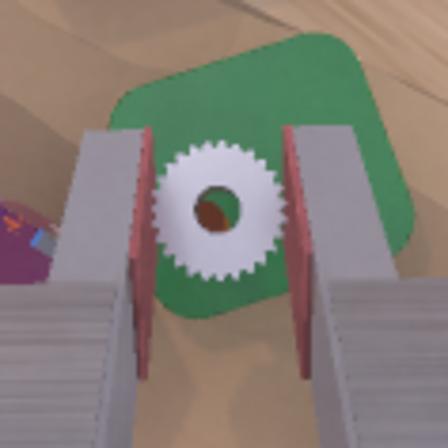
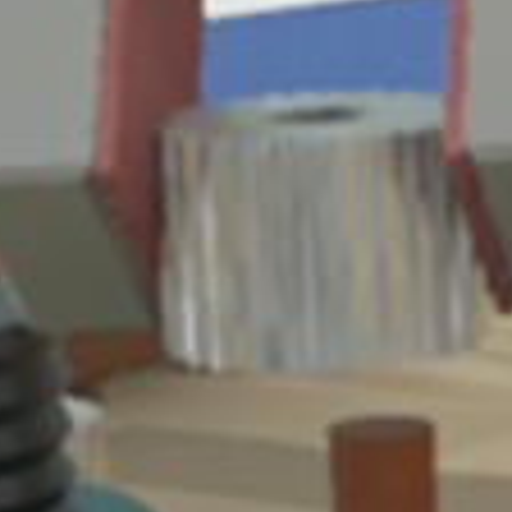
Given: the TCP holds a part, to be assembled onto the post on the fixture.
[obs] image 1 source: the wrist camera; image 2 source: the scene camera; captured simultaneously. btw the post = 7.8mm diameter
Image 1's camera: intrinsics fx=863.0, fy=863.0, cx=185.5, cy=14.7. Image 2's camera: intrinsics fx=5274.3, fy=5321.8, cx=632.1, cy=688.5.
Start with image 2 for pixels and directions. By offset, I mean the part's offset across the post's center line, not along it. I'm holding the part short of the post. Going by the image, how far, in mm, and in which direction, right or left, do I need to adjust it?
3 mm, right
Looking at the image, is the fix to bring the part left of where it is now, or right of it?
The fix is to bring it right.
